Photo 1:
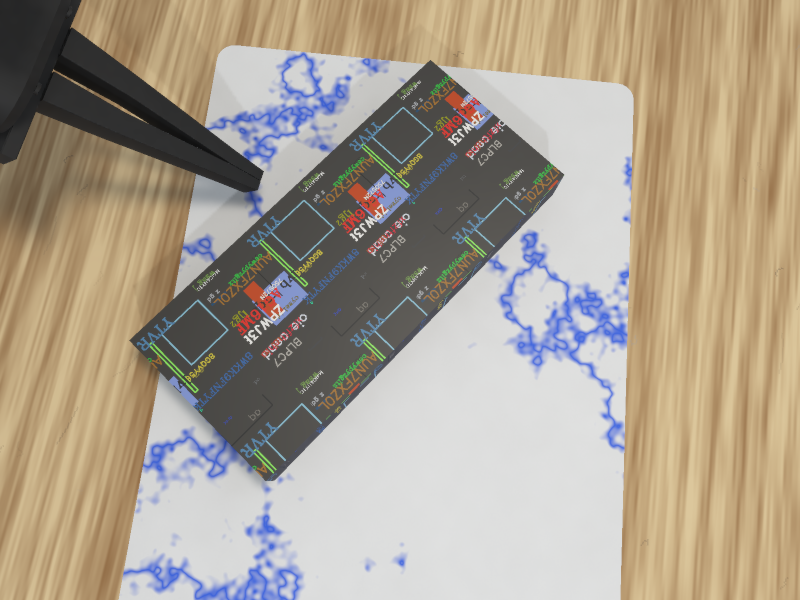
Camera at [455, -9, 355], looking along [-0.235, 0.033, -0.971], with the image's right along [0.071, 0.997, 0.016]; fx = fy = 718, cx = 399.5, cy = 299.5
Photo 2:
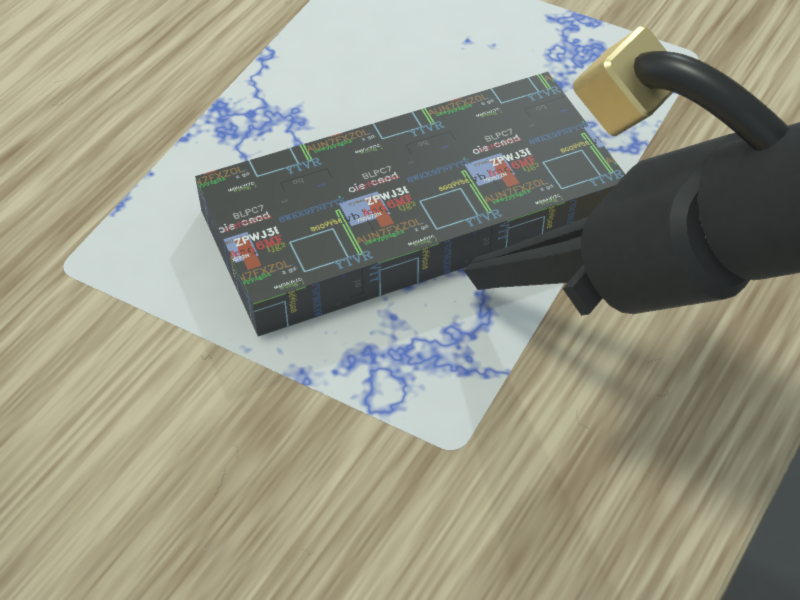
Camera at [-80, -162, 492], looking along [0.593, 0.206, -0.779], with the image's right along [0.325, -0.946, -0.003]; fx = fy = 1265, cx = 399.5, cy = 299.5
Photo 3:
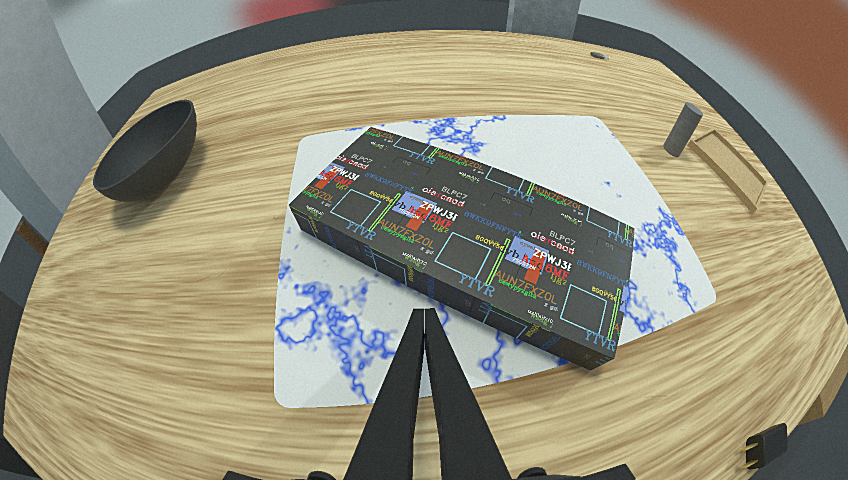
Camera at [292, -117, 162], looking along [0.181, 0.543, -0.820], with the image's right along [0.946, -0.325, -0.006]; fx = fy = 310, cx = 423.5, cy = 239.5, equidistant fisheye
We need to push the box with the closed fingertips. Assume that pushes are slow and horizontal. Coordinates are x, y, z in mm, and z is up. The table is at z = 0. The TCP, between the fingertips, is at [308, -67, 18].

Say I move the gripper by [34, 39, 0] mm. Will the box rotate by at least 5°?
No

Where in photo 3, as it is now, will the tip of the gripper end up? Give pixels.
[459, 239]

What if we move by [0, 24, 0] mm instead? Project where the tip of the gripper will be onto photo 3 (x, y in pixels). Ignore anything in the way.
[409, 278]

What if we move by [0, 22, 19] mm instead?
[408, 262]

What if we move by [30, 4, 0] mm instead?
[476, 294]
